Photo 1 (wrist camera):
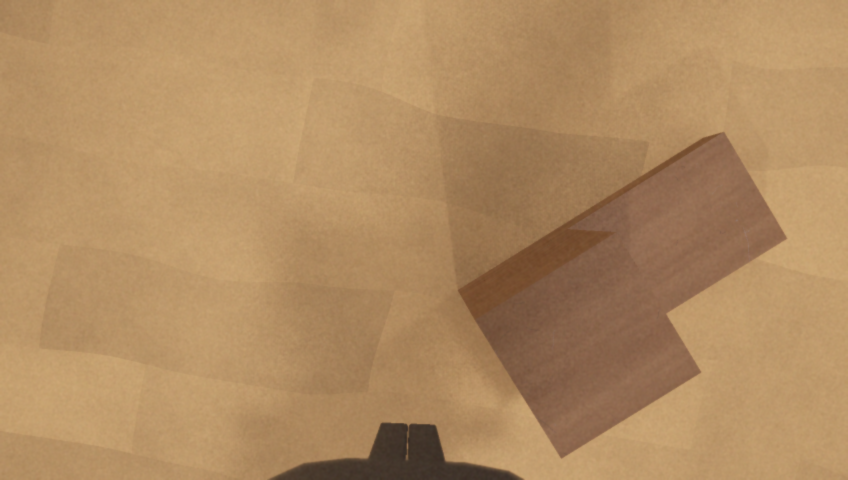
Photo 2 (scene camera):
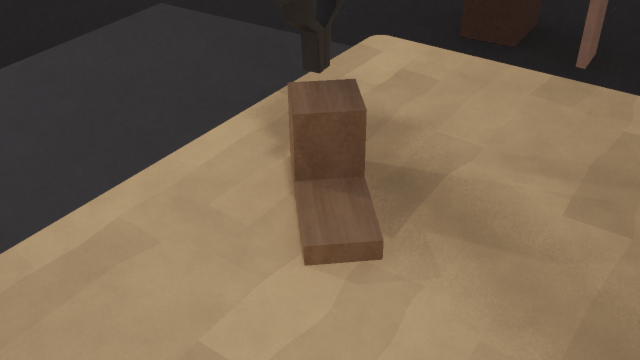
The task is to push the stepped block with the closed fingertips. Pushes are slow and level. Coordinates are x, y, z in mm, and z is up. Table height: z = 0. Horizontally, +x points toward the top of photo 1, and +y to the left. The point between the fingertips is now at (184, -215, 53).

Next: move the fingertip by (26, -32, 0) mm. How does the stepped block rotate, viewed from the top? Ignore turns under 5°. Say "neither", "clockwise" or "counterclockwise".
neither
